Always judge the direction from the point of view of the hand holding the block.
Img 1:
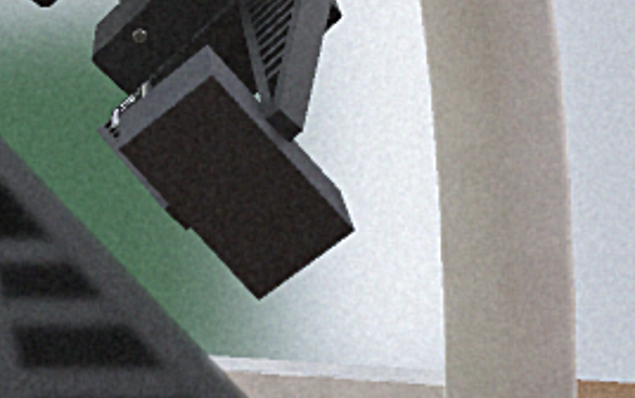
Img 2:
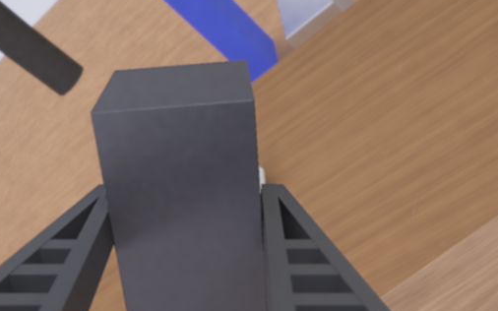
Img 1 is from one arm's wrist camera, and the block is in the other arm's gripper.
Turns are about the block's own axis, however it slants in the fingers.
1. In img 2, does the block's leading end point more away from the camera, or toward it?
away
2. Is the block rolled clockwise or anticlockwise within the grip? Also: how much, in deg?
4° anticlockwise
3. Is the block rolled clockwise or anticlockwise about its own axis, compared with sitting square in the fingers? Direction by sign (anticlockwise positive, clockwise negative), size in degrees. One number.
4
